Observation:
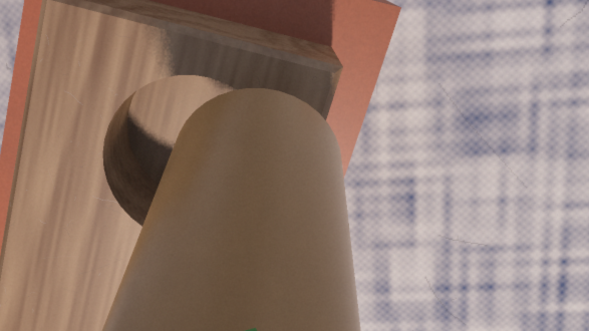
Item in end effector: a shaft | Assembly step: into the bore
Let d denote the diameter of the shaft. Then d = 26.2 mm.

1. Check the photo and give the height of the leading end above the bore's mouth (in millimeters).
10.0 mm

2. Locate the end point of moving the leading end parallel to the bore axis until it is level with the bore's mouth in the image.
(257, 143)

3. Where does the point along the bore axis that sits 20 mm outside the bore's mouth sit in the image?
(173, 204)

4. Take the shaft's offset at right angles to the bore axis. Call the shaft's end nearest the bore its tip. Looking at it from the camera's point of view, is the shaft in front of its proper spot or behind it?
front

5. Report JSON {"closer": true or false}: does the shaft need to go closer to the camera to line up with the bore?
{"closer": false}

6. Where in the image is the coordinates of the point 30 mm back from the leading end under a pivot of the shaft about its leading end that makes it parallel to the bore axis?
(251, 242)

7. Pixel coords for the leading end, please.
(256, 161)

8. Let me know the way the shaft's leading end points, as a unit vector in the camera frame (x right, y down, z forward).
[0.16, -0.44, 0.88]

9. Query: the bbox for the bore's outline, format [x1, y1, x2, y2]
[103, 75, 276, 241]

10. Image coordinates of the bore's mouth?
(188, 161)

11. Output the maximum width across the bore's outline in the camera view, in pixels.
175 px

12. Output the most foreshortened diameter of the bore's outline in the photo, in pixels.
164 px

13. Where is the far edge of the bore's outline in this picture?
(172, 239)

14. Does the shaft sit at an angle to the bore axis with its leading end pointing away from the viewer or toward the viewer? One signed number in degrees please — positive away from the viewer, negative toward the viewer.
-9.5

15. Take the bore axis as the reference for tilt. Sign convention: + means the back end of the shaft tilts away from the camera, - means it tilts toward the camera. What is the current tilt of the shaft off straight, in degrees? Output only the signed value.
+9.5
